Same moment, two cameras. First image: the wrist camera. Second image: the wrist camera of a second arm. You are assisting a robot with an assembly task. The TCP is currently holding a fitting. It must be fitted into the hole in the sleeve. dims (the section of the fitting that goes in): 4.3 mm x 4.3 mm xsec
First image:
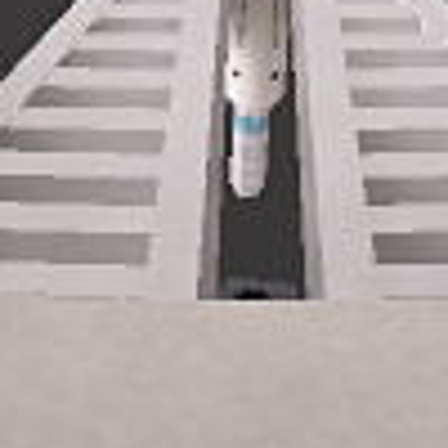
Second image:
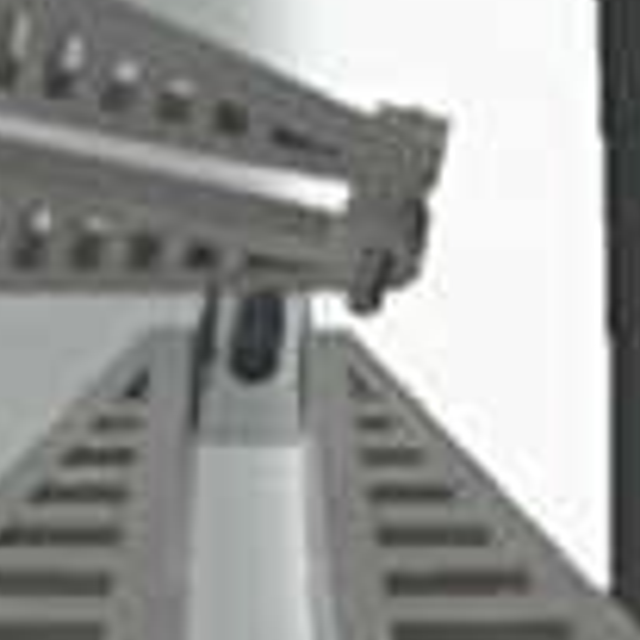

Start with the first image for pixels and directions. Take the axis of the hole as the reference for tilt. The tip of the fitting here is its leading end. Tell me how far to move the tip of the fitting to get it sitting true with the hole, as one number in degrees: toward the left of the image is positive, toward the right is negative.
-4.7°

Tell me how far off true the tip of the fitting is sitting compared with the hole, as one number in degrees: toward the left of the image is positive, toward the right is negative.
4.7°

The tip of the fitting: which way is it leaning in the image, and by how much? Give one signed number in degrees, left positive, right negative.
4.7°

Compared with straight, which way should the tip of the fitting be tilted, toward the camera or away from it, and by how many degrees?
Away from the camera, 4.2°

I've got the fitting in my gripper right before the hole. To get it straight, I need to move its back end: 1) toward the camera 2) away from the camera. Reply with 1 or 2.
1

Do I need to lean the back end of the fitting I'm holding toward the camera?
Yes.

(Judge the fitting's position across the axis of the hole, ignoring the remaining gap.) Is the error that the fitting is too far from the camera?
Yes
